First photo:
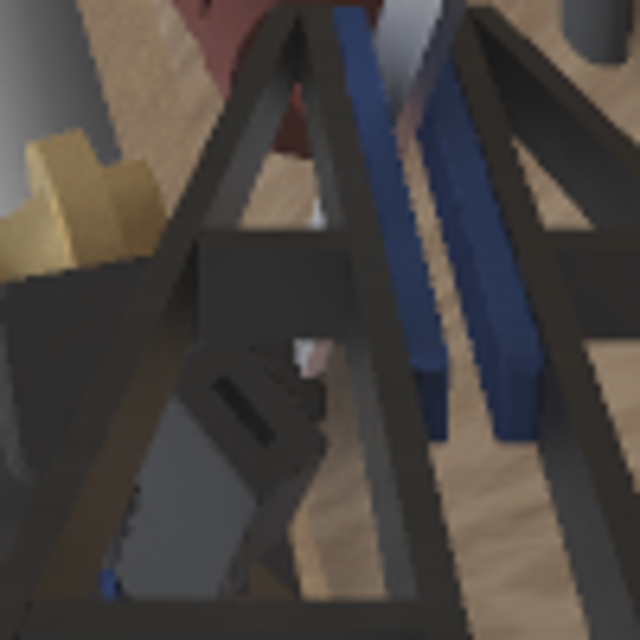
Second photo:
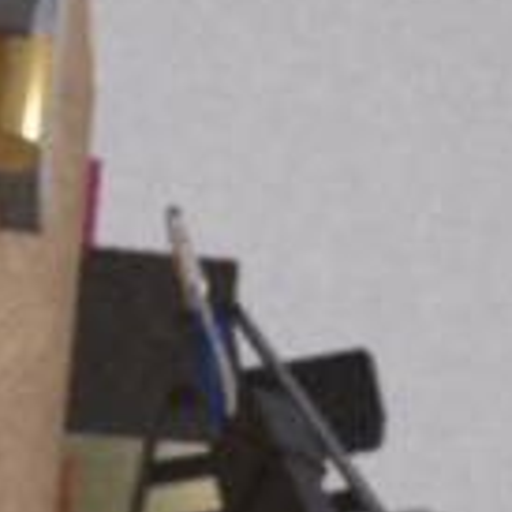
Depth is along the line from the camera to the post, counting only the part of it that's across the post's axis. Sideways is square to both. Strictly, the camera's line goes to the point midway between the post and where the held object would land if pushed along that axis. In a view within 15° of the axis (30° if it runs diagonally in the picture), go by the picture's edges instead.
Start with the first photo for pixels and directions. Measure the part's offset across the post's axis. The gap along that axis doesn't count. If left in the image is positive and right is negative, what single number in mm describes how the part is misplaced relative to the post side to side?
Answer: +2.0 mm

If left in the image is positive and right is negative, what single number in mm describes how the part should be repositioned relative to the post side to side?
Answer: -2.0 mm

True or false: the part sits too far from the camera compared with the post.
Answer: True
